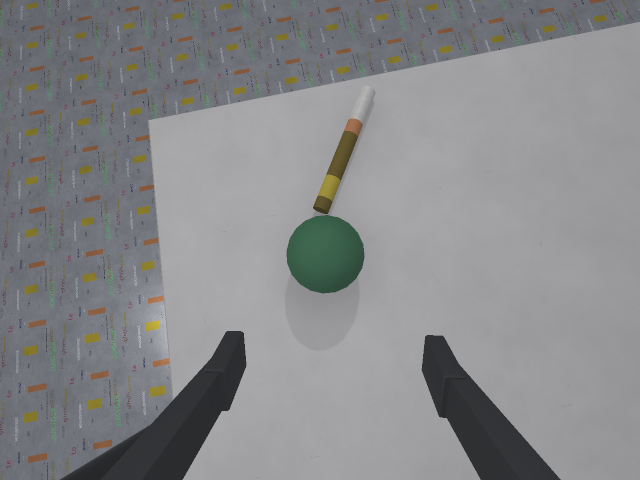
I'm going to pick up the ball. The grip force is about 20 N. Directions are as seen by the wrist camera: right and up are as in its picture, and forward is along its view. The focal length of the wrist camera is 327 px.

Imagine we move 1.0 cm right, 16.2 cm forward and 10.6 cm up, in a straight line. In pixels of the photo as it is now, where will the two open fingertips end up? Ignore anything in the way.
[294, 181] and [379, 181]

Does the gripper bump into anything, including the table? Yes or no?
No

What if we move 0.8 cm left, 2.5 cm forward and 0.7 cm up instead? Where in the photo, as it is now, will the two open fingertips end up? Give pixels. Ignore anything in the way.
[240, 319] and [391, 322]

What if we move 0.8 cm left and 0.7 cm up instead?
[227, 334] and [404, 338]

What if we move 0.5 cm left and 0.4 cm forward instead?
[236, 346] and [409, 350]

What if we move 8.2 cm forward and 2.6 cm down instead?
[271, 347] and [385, 350]
